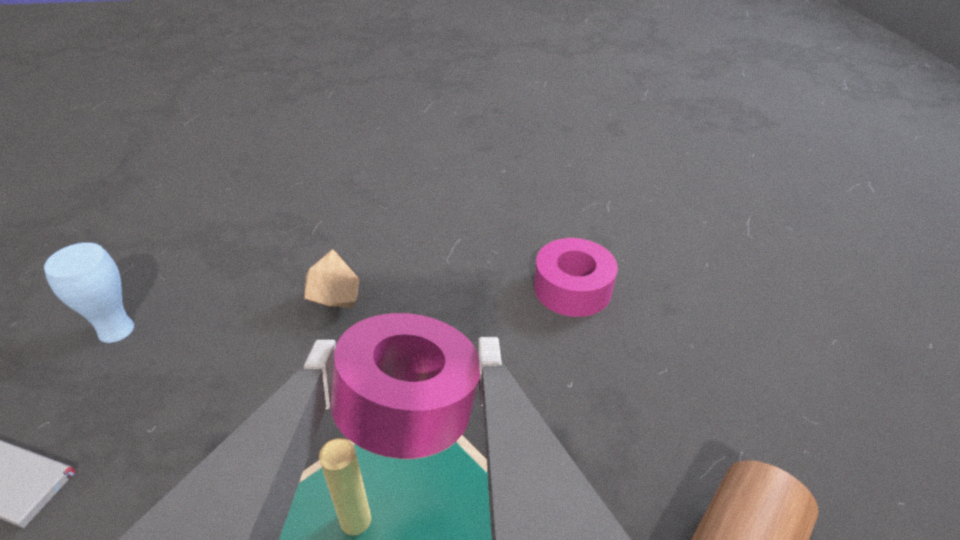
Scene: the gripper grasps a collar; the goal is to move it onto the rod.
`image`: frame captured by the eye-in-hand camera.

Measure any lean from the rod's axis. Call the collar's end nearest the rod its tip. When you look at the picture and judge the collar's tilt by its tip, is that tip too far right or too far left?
The tip is too far left.
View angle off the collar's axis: 46°
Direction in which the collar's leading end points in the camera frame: [-0.19, 0.84, 0.51]
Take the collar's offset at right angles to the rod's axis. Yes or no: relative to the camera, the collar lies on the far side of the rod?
Yes
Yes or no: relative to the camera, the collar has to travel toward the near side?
Yes
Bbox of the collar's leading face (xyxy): [330, 358, 469, 459]
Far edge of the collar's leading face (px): [387, 358]
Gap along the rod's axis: 12 mm
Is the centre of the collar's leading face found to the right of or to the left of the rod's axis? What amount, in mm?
20 mm right
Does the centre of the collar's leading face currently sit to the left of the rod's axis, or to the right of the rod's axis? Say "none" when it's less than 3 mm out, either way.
Right
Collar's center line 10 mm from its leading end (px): [406, 377]
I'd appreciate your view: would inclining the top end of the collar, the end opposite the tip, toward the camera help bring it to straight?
Yes
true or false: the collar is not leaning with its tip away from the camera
true
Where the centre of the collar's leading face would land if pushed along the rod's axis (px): [404, 427]
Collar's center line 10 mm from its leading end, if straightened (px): [398, 382]
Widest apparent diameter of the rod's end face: 29 px
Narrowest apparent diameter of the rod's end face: 24 px
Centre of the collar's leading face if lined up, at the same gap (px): [330, 428]
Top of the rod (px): [336, 451]
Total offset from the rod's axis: 20 mm
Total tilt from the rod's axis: 15°
